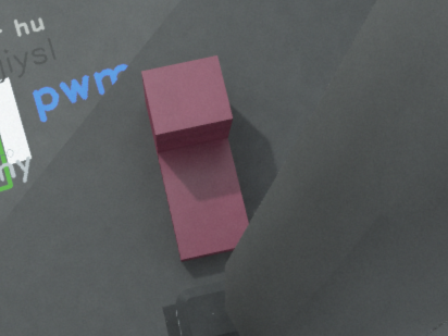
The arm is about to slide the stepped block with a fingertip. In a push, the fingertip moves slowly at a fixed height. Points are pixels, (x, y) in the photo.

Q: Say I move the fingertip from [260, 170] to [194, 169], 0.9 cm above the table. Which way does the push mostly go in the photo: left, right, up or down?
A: left

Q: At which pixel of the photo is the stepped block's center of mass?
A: [191, 136]

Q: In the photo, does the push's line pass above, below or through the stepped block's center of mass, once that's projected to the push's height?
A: Below it

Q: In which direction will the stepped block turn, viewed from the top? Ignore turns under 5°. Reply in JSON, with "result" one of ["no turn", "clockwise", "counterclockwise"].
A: {"result": "clockwise"}
